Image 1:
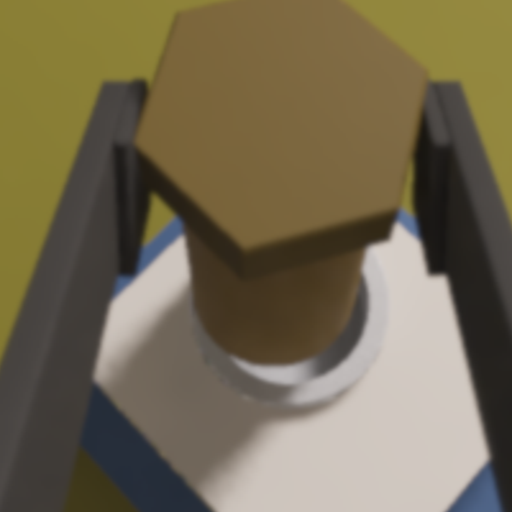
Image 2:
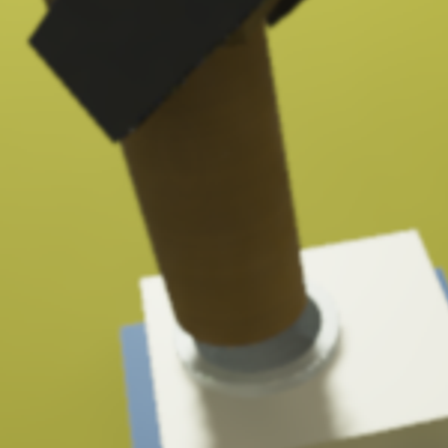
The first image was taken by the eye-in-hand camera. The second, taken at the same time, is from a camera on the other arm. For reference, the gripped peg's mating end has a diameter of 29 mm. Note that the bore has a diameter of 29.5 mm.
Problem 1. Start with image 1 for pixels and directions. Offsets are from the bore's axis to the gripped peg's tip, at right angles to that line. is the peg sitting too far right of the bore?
no

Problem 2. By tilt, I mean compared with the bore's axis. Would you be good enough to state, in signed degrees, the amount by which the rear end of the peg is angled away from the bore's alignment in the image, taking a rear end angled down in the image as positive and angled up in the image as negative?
-2.5°

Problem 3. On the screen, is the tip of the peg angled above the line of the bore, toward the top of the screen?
No

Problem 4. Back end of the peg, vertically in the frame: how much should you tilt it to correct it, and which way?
2.5°, down
